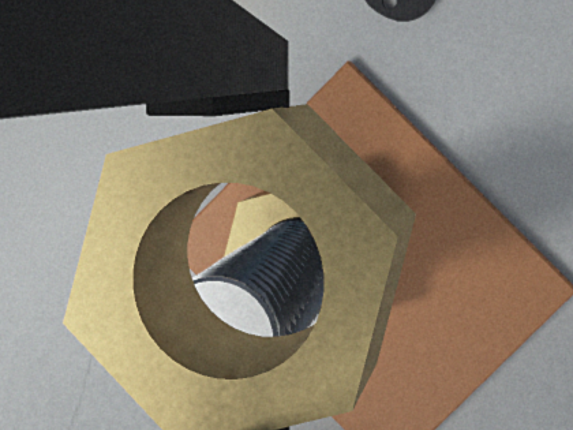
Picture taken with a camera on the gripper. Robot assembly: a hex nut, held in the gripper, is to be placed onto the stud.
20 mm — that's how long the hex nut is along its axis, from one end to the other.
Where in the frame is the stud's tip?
(214, 341)

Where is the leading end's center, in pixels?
(269, 252)

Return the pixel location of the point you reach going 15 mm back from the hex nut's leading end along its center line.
(239, 272)

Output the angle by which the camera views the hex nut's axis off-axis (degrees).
18

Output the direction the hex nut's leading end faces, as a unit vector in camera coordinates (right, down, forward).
[0.11, 0.01, 0.99]

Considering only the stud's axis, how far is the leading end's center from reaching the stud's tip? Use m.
0.0334 m

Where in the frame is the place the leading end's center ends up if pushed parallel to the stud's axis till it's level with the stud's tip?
(317, 217)

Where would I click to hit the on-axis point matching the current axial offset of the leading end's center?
(143, 403)

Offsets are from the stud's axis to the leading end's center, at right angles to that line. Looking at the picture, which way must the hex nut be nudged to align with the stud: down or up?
Down

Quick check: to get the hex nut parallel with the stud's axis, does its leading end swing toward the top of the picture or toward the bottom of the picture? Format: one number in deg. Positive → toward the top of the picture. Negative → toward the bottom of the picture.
0
